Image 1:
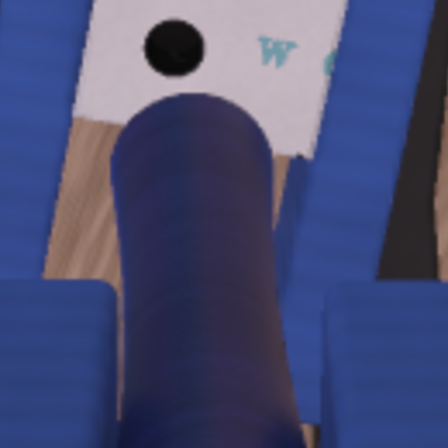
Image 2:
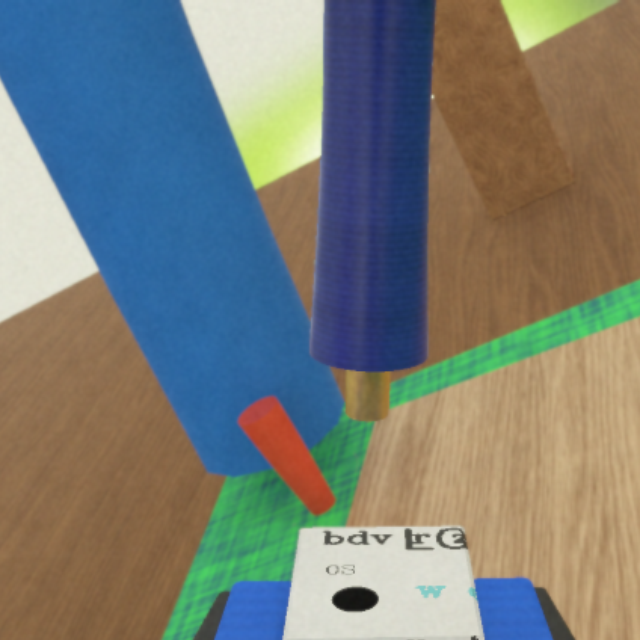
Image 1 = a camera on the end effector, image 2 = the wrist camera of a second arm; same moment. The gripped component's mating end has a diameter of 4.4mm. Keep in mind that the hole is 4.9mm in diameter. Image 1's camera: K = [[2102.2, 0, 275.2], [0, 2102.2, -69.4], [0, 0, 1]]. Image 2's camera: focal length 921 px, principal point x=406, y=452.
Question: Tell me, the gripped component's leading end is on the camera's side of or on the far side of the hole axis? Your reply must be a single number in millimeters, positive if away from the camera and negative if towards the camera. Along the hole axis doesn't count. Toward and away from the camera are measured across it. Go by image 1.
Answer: -0.2
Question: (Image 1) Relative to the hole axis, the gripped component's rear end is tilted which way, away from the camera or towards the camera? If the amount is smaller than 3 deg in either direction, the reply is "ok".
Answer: ok
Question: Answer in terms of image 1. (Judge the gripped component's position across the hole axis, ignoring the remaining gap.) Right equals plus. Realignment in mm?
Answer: -1.6 mm
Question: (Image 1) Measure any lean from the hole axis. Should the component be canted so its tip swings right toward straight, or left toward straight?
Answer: Right
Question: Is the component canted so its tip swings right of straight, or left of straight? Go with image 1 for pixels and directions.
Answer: Left
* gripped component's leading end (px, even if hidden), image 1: x=189, y=136
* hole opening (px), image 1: x=174, y=48
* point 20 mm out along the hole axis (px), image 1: x=168, y=130
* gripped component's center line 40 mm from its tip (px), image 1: x=207, y=395
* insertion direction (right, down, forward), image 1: [-0.02, -0.25, 0.97]
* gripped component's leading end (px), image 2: x=367, y=413
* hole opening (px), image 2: x=355, y=599
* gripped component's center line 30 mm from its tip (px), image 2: x=377, y=94
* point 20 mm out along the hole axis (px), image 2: x=351, y=430
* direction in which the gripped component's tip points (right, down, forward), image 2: [-0.05, 0.91, 0.41]
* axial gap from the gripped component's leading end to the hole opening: 21.6 mm
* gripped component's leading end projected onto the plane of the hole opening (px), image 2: x=369, y=596
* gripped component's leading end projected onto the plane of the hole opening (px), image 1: x=194, y=47
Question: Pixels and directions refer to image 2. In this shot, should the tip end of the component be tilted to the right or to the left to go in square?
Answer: It should be tilted to the right.
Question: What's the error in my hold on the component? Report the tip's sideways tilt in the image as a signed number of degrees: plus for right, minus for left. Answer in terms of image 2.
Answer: -2.5°
